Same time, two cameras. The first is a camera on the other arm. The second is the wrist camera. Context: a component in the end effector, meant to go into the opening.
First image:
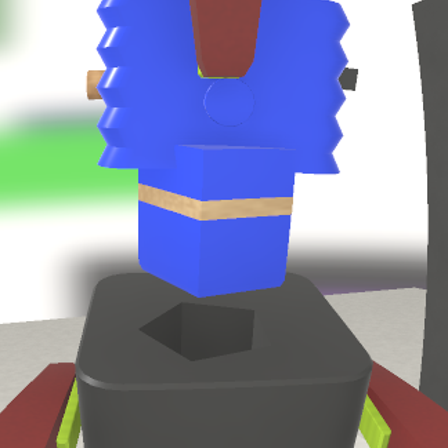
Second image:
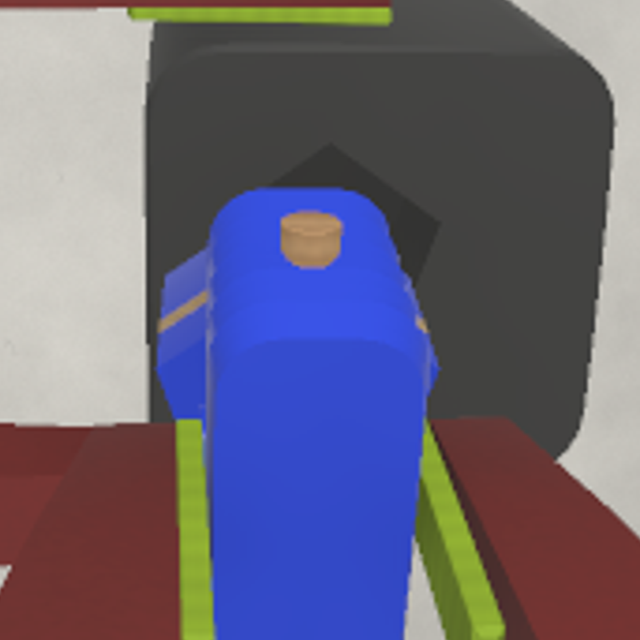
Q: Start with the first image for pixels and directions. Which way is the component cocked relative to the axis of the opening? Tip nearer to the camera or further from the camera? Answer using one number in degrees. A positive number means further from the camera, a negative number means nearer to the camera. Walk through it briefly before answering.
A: If it were straight, the component would be seen about 70° from end-on
It's seen about 69° from end-on
Its rear end leans 70 - 69 = 1° nearer to the camera, so its tip points further from the camera
Answer: +1

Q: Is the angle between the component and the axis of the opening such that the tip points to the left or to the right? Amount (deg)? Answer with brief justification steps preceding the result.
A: Tip at [214, 269]
20 mm back along its center line: [220, 131]
If it were straight, that would be at [217, 131]
The difference has a component of 3.3 px to the right
At about 7.45 px/mm, that's 3.3 / 7.45 = 0.4 mm
Its rear end leans asin(0.4 / 20) = 1° that way, so its tip points to the left
Answer: 1° left

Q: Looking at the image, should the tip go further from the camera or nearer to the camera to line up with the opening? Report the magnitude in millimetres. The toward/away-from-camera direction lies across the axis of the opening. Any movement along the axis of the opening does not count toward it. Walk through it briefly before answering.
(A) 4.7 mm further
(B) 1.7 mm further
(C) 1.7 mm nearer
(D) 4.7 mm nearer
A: The first image: tip at [214, 269], opening at [207, 327]
The second image: tip at [286, 307], opening at [326, 258]
Let g be the gap along the axis, d the offset away from the first image's camera, and s the offset to the right in the first image
s ≈ 0.7 mm
In the first image it looks 8.5 mm out along the axis: 0.9 g + 0.44 d = 8.5
In the second image it looks -4.6 mm across the axis (right is positive): 0.91 d - 0.41 s = -4.6
Solving: g = 11.8 mm, d = -4.7 mm
Answer: A
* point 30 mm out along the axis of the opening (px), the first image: [211, 140]
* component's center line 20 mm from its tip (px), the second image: [297, 417]
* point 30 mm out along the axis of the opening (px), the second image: [366, 400]
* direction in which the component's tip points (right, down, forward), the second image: [0.07, -0.37, 0.93]
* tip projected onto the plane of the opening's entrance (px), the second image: [276, 259]
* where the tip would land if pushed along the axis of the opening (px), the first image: [211, 341]
